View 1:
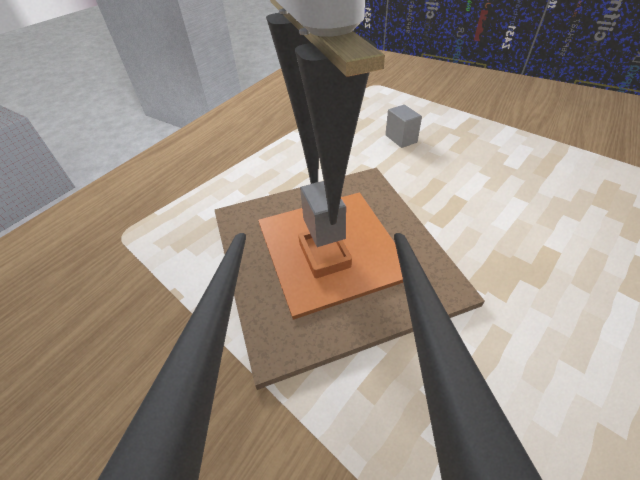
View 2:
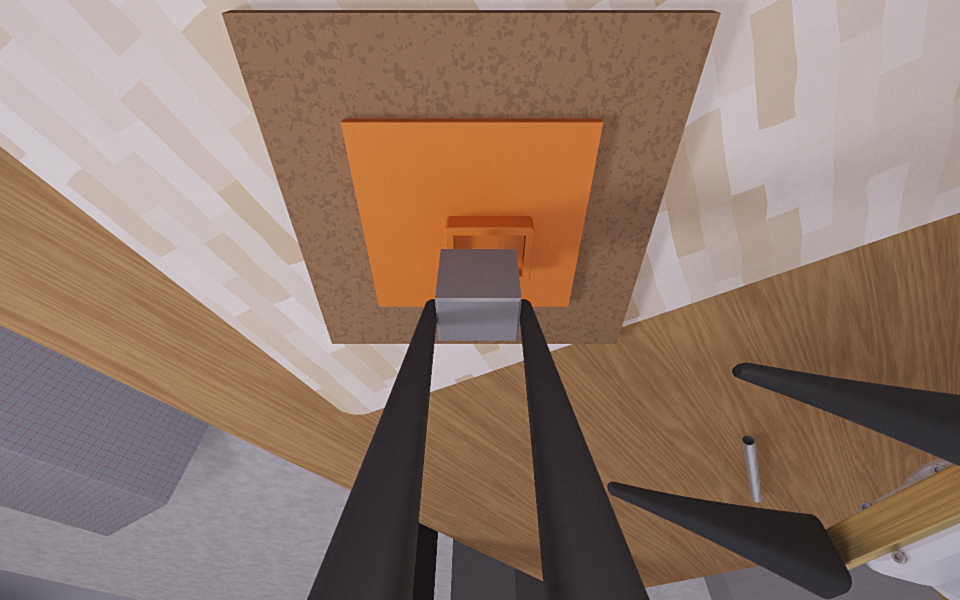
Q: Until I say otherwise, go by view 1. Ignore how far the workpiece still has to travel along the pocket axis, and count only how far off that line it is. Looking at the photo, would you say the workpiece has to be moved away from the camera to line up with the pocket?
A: No
